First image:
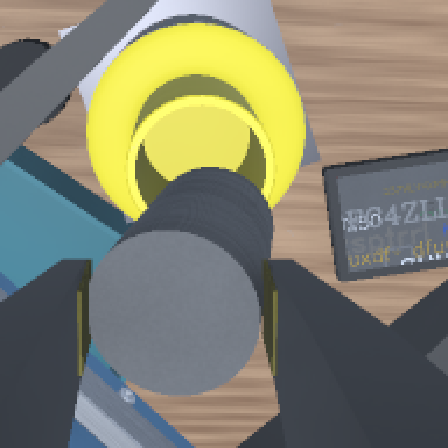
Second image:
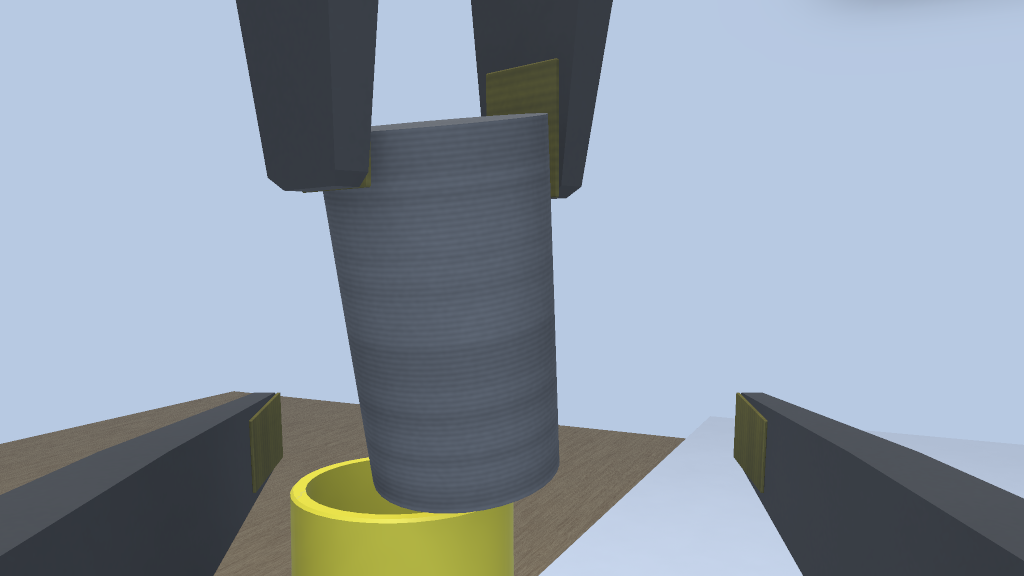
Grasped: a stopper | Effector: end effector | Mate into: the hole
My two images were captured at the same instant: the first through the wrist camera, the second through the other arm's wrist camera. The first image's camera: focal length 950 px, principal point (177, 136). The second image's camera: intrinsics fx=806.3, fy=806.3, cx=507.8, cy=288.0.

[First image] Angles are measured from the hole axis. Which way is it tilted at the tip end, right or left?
right
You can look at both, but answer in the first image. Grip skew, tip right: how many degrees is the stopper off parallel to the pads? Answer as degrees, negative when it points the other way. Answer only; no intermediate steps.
10.3
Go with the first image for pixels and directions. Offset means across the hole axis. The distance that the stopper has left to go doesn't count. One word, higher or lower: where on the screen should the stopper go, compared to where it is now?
higher
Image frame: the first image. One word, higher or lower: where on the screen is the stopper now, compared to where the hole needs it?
lower
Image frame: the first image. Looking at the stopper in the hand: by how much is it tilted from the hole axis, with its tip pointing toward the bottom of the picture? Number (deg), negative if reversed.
-4.0
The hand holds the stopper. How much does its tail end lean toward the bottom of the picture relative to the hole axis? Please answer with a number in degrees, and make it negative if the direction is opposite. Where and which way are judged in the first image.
4.0
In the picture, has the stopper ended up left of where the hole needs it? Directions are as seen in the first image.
No
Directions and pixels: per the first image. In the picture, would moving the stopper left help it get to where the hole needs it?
Yes
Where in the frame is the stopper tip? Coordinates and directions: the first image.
(212, 225)
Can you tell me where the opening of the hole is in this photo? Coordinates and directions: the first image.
(200, 169)
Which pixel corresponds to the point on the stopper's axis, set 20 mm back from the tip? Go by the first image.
(197, 259)
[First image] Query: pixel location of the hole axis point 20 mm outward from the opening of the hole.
(203, 190)
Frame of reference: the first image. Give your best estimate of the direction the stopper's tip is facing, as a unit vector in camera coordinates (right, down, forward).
[0.18, -0.22, 0.96]
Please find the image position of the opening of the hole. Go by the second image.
(403, 482)
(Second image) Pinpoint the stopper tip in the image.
(466, 466)
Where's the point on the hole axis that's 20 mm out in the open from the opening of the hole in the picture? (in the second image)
(402, 342)
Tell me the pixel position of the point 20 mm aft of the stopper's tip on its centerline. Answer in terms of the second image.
(452, 323)
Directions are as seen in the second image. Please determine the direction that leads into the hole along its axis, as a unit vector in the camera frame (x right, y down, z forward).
[0.00, 1.00, 0.06]
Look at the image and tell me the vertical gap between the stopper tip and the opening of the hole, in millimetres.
4 mm
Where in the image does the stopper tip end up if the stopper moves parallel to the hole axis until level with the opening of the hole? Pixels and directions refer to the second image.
(466, 495)
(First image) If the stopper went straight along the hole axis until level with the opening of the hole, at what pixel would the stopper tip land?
(211, 220)
